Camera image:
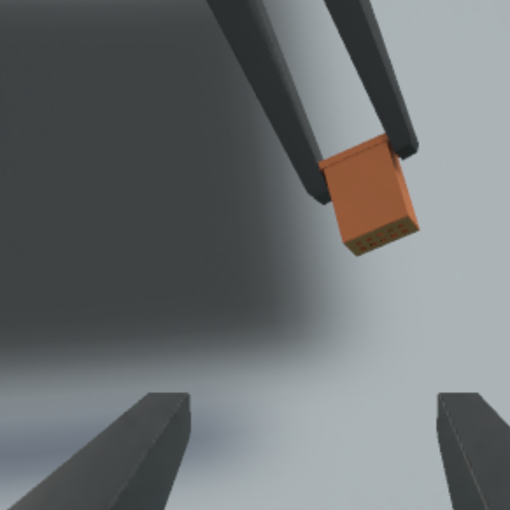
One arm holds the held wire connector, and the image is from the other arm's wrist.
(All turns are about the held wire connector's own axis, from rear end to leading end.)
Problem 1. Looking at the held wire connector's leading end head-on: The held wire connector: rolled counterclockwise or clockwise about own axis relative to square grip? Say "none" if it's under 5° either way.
none

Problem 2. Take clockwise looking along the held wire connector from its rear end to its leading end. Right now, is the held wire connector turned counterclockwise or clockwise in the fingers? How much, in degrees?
3° counterclockwise
